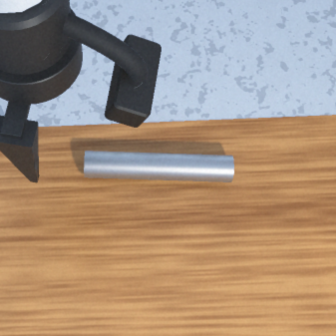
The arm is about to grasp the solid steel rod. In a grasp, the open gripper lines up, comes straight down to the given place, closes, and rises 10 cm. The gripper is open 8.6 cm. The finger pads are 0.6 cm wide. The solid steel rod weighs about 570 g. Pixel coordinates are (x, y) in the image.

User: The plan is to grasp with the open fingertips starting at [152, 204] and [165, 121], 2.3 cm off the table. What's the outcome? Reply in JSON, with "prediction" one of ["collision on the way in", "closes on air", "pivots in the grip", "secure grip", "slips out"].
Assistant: {"prediction": "slips out"}
